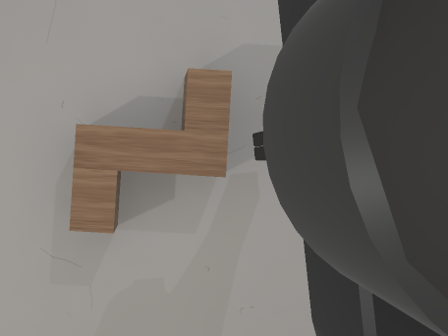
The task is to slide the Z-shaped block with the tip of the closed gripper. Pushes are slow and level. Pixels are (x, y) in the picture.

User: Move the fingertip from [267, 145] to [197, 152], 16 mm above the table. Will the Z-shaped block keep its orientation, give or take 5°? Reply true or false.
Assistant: true
